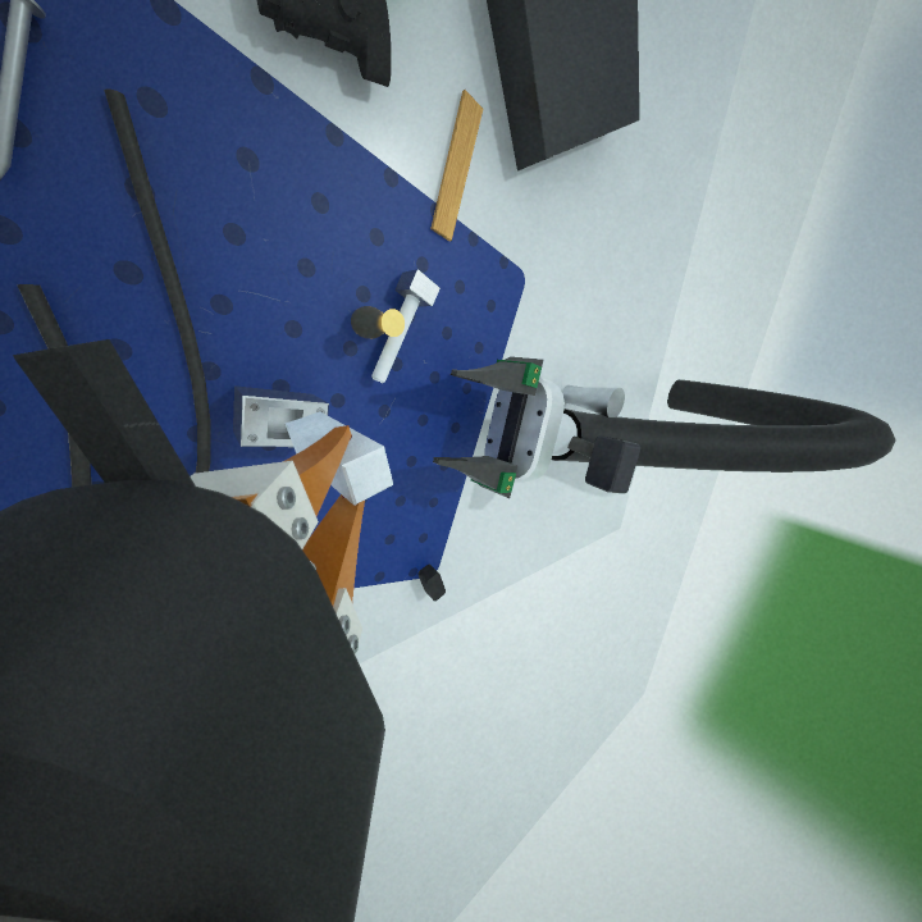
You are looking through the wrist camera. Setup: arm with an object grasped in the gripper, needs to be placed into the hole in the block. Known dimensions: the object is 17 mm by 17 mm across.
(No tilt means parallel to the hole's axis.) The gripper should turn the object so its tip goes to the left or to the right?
So the tip goes to the right.
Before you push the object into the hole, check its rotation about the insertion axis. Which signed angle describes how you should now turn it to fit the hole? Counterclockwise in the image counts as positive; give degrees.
-23°
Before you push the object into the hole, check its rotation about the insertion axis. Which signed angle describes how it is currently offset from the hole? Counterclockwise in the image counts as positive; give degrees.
+23°
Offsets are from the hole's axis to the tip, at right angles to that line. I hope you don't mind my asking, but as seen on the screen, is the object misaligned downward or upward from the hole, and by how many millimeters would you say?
Upward, 6.3 mm
